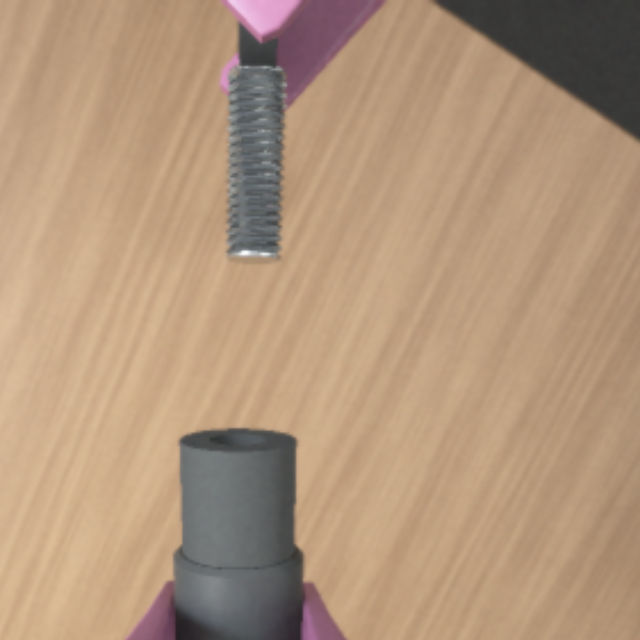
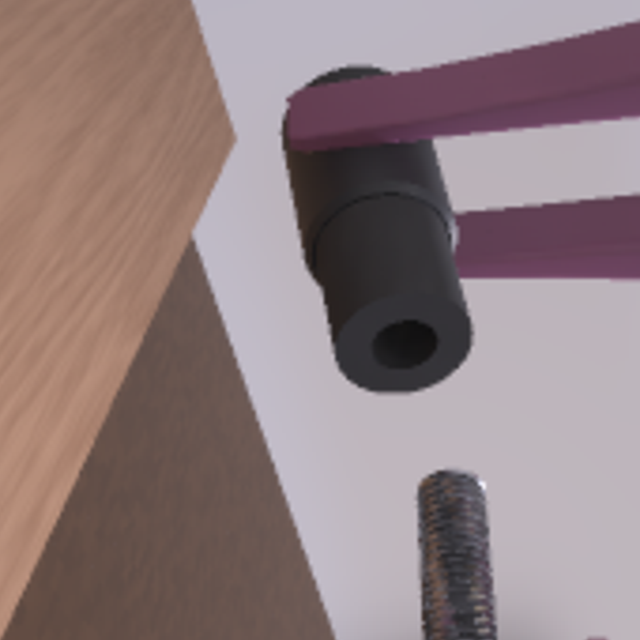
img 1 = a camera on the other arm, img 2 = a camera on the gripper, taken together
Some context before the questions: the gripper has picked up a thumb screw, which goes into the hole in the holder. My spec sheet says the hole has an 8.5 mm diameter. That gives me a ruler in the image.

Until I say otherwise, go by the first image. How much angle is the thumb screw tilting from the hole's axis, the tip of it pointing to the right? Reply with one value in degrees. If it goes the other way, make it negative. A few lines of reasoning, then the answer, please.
Tip at [253, 260]
20 mm back along its center line: [256, 100]
If it were straight, that would be at [254, 94]
The difference has a component of 3.2 px to the right
At about 7.64 px/mm, that's 3.2 / 7.64 = 0.4 mm
Its back end leans asin(0.4 / 20) = 1° that way, so its tip points to the left
Answer: -1

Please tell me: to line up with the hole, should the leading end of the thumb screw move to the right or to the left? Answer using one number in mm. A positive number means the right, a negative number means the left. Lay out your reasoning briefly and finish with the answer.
Tip at [253, 260], hole at [238, 439]
Gap along the axis ≈ 25.1 mm
Pushed straight in, it lands at [253, 441]
Its miss has a component of 15.5 px to the right
Scale that way ≈ 6.71 px/mm
Offset = 15.5 / 6.71 = 2.3 mm
Answer: -2.3

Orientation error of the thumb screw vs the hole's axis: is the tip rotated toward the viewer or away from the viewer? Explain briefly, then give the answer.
Tip at [253, 260]
20 mm back along its center line: [256, 100]
If it were straight, that would be at [254, 94]
The difference has a component of 4.3 px away from the viewer
At about 1.55 px/mm, that's 4.3 / 1.55 = 2.8 mm
Its back end leans asin(2.8 / 20) = 8° that way, so its tip points toward the viewer
Answer: Toward

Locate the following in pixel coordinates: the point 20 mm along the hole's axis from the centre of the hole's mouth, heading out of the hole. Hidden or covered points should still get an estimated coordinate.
[237, 299]

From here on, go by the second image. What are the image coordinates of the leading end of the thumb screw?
[450, 489]

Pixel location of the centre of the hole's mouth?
[404, 345]

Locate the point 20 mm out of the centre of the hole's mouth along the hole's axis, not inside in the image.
[433, 468]

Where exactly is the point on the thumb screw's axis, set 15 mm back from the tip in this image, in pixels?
[457, 598]

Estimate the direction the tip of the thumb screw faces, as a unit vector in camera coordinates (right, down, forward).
[-0.04, -0.84, 0.54]

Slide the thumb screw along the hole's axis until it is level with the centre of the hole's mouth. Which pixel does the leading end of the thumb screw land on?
[412, 330]

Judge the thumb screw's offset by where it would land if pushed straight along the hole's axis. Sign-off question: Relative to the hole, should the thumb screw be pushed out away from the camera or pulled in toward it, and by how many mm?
Out away from the camera, 2.2 mm

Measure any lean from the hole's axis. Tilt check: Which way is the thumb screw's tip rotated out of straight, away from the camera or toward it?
The tip is rotated 2° away from the camera.

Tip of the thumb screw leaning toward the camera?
No
